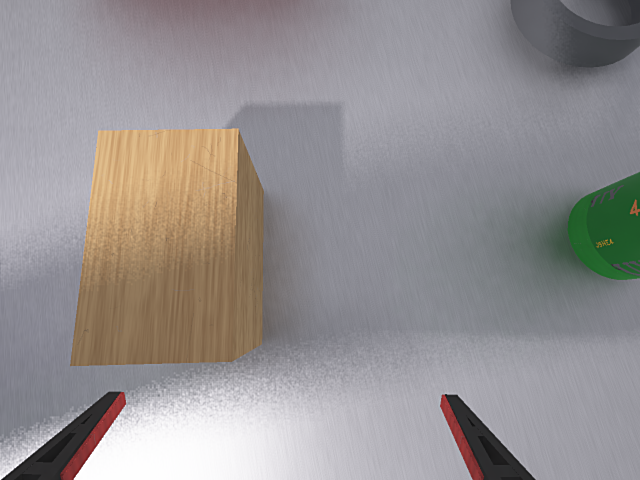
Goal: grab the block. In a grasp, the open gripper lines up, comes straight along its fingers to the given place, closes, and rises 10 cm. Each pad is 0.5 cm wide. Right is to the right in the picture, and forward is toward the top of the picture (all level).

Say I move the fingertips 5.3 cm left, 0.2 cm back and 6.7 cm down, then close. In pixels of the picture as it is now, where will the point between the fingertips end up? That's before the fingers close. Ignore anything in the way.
[195, 373]

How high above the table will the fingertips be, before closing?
0.7 cm

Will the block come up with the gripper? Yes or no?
No
